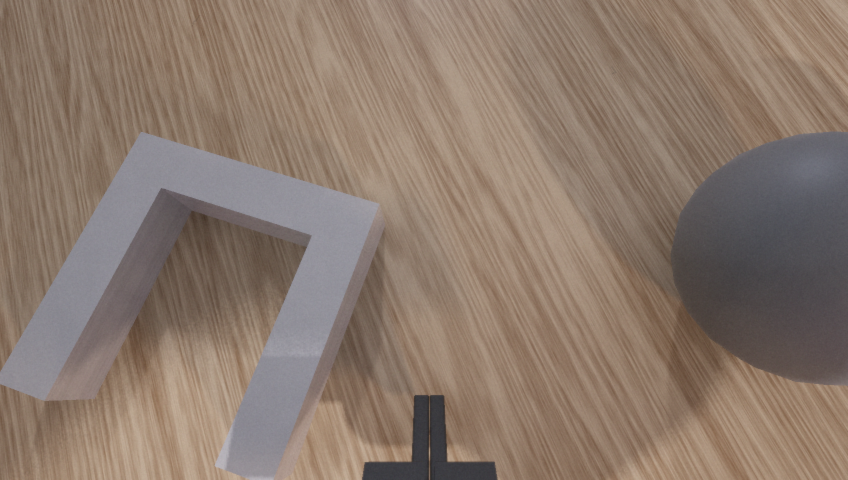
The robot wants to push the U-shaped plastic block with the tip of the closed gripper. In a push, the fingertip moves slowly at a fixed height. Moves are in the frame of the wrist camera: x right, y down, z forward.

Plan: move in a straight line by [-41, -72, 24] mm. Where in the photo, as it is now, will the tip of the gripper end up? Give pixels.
[315, 194]

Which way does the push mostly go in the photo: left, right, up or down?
up

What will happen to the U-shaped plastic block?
It slides, and turns counterclockwise by about 25° (seen from above).
